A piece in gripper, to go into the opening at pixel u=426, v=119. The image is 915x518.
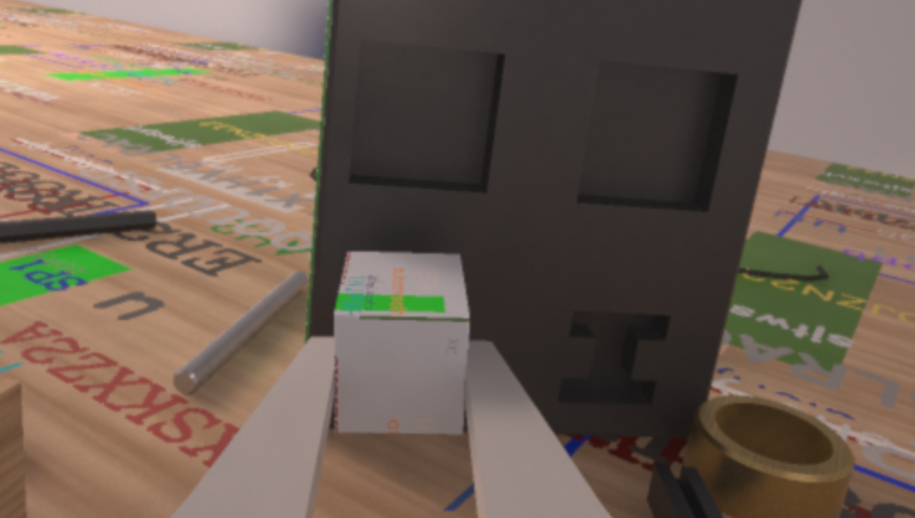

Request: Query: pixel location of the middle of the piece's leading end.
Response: (402, 303)
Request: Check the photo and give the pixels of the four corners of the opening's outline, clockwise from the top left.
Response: (360, 39), (505, 54), (486, 193), (348, 183)
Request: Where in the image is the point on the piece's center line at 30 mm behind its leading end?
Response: (400, 374)
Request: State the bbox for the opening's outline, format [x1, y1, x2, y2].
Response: [348, 39, 505, 193]
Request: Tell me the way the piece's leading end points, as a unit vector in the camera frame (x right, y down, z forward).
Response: [-0.02, -0.31, 0.95]
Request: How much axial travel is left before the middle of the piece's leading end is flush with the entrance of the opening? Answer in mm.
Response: Unclear when looking along the axis: probably 8 to 26 mm. A side view would help.
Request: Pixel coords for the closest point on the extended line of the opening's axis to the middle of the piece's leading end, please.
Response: (432, 129)
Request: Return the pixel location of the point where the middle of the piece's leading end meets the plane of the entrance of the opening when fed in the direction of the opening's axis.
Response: (397, 283)
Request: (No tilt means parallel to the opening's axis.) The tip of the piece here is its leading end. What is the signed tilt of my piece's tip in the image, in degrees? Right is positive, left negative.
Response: 6°
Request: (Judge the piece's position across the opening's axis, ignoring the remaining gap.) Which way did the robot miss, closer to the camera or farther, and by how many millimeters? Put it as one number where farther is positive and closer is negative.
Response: +33.1 mm
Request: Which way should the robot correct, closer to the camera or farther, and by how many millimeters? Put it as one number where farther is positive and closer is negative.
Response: -33.1 mm
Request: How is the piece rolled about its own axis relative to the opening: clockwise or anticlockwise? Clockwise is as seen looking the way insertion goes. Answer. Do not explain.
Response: anticlockwise
